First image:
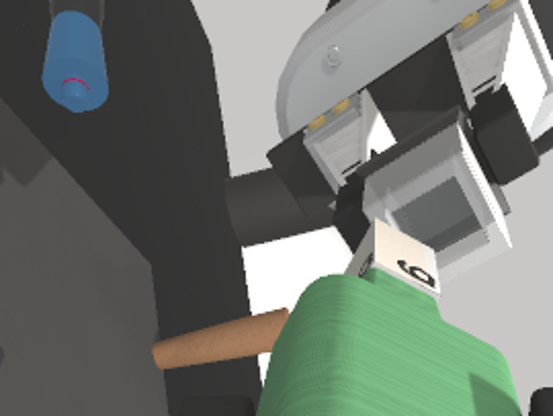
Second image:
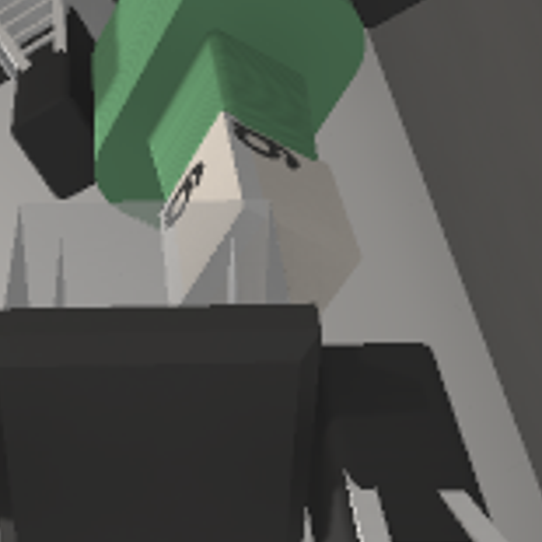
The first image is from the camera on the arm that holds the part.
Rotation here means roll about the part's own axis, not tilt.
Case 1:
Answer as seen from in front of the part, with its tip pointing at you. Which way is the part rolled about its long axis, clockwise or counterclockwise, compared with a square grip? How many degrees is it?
counterclockwise, 31.0°
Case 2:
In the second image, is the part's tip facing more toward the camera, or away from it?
toward
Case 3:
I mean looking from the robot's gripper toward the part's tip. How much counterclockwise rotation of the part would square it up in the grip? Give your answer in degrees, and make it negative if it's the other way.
31.0
